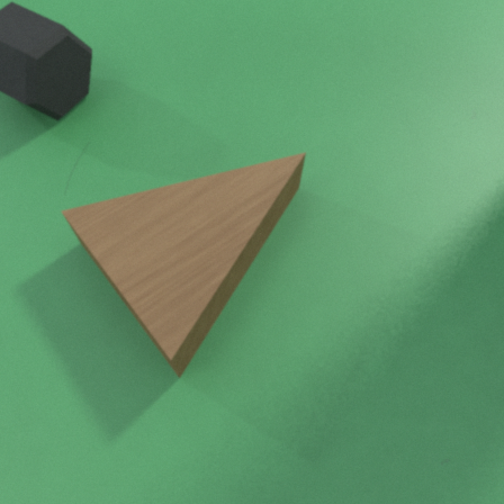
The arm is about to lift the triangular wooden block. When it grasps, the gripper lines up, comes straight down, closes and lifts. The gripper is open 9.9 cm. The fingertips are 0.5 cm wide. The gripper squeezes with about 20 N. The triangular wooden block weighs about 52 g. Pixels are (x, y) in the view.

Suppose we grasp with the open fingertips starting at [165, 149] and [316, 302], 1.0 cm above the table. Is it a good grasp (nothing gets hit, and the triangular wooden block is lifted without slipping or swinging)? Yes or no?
Yes
